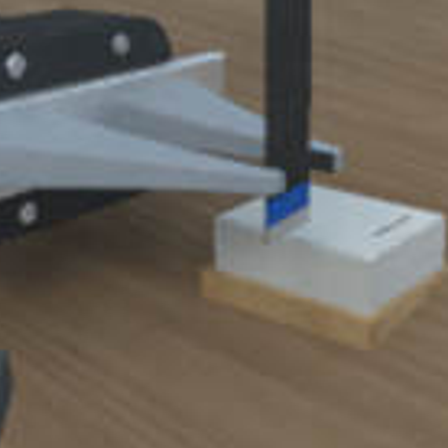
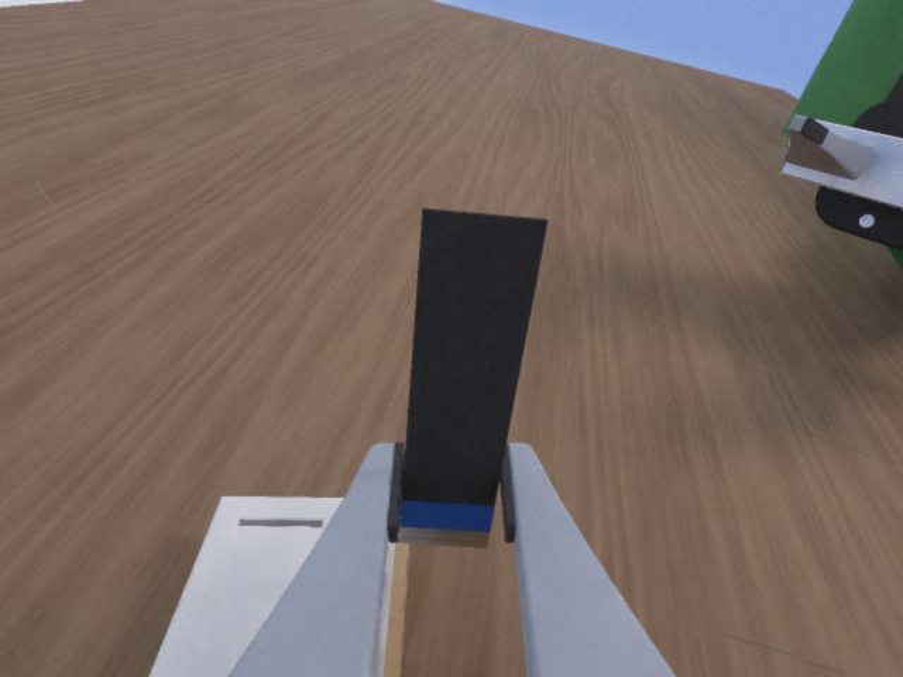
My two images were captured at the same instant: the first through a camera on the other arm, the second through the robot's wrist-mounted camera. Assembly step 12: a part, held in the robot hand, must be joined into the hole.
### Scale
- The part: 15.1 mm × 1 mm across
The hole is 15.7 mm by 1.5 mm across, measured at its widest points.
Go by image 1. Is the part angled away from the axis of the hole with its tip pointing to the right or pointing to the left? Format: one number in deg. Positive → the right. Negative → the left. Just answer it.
-1
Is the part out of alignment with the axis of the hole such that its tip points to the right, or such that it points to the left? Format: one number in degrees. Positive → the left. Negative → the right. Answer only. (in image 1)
1
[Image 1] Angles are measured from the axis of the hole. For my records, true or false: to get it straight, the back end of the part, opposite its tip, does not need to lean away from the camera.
False
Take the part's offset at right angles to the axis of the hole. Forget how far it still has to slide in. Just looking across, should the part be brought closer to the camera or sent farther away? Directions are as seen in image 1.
farther away
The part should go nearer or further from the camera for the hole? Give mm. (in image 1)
Further, 20 mm.
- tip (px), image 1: [287, 232]
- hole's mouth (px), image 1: [393, 224]
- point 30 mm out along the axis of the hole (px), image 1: [395, 101]
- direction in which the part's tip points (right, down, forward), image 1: [0.00, 0.93, 0.38]
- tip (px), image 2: [443, 543]
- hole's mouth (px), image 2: [280, 522]
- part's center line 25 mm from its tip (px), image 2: [457, 430]
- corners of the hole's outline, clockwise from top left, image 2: [239, 518], [323, 519], [321, 526], [237, 525]
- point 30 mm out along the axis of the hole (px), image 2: [253, 401]
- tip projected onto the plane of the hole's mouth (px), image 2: [442, 563]
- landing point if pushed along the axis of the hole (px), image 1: [288, 256]
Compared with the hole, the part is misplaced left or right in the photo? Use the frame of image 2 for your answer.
Right
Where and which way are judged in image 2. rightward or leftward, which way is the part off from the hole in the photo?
rightward
